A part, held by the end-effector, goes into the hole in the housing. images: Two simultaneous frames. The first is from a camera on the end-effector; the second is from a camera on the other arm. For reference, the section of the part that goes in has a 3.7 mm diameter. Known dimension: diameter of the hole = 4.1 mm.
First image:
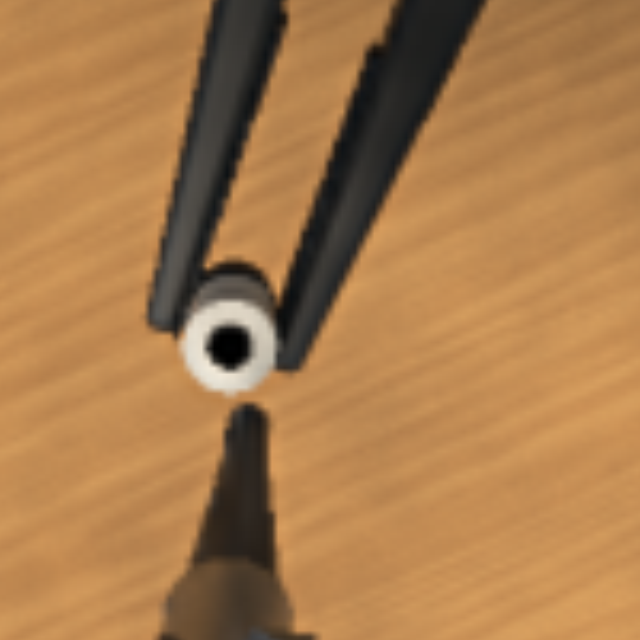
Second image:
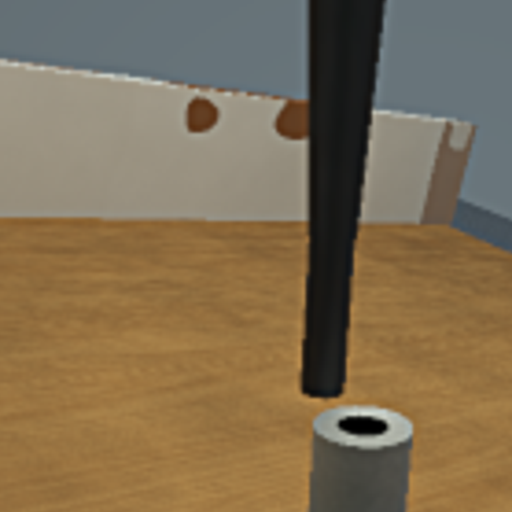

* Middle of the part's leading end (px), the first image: x=248, y=423
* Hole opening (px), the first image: x=230, y=346
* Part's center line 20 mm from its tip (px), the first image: x=240, y=505
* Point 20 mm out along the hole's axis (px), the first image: x=225, y=399
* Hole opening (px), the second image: x=363, y=425
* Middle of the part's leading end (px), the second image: x=322, y=392
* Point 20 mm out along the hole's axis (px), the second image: x=381, y=173
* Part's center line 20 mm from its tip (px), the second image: x=337, y=151
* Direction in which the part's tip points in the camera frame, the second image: [-0.08, 0.97, 0.24]
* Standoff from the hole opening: 0 mm
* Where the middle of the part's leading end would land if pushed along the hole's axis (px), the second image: x=322, y=395
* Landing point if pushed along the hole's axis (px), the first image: x=248, y=423
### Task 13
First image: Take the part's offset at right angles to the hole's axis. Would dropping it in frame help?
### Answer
No
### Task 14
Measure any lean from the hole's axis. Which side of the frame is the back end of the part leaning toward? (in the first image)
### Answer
Left
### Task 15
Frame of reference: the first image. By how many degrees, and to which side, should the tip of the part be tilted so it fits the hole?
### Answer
2° to the left
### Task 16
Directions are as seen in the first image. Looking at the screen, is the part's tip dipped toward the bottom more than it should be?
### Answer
No
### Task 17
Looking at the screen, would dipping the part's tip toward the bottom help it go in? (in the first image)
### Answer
Yes
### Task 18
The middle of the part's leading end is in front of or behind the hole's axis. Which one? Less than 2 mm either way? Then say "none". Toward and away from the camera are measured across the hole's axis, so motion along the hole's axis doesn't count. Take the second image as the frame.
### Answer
Behind
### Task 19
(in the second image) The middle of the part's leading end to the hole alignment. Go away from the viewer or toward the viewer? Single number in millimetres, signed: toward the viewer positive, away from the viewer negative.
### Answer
6
